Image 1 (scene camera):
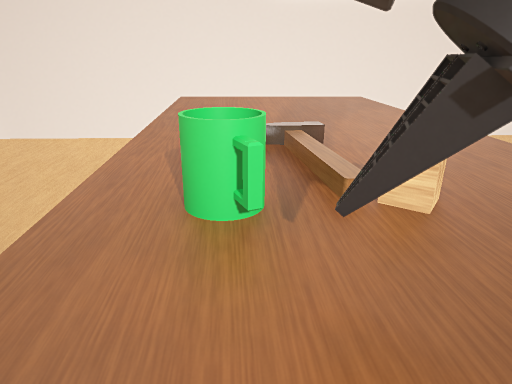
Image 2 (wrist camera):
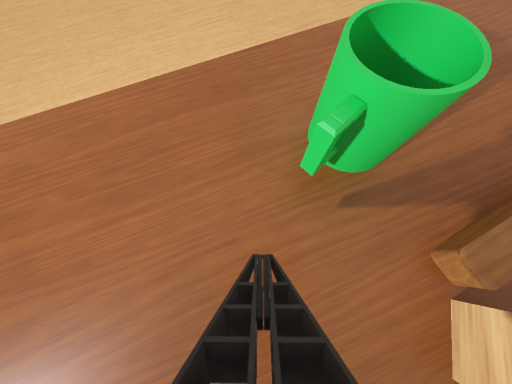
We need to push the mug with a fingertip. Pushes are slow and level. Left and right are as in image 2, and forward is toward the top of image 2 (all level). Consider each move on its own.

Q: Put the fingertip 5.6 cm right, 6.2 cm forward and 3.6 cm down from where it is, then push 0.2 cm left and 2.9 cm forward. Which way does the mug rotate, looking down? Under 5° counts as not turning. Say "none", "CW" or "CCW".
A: CW

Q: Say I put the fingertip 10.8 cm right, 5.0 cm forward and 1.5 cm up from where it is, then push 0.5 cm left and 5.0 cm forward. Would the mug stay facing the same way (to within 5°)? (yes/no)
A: no

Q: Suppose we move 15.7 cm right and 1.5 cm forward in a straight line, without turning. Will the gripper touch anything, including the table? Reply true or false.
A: false
